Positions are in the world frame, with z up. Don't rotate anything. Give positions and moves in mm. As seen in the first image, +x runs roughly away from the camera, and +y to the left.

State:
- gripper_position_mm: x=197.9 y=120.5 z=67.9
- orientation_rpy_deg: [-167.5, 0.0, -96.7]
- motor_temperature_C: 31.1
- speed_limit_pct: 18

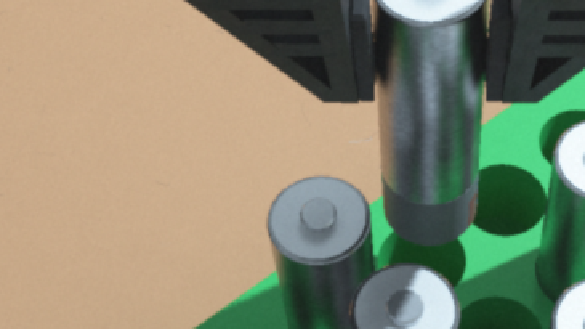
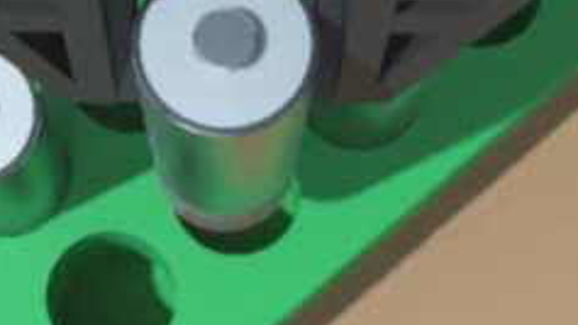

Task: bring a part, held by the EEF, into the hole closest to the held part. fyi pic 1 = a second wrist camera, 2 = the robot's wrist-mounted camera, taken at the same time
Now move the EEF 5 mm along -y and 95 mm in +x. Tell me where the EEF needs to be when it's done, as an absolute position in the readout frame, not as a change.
x=292.9 y=115.5 z=67.9
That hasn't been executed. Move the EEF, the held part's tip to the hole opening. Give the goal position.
x=198.1 y=121.7 z=51.1
